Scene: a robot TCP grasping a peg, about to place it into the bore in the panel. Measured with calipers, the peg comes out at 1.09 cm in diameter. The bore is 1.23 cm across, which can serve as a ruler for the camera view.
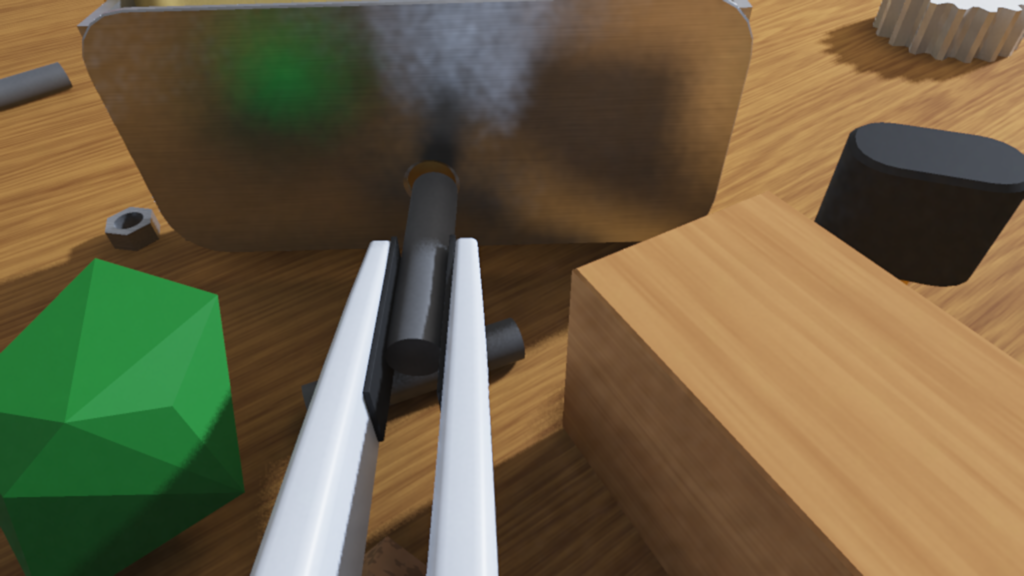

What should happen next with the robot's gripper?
Shift the peg 1.1 mm to the left and 3.5 mm further from the camera. Then slide it straight in.
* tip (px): (435, 191)
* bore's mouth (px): (431, 183)
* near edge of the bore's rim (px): (434, 163)
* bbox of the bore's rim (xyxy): [407, 163, 455, 203]
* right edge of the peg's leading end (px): (457, 194)
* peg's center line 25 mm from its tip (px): (426, 260)
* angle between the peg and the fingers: 0°
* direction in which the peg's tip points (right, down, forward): [-0.02, -0.70, 0.71]
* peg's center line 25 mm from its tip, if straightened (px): (426, 260)
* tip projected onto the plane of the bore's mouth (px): (437, 173)
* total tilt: 0°
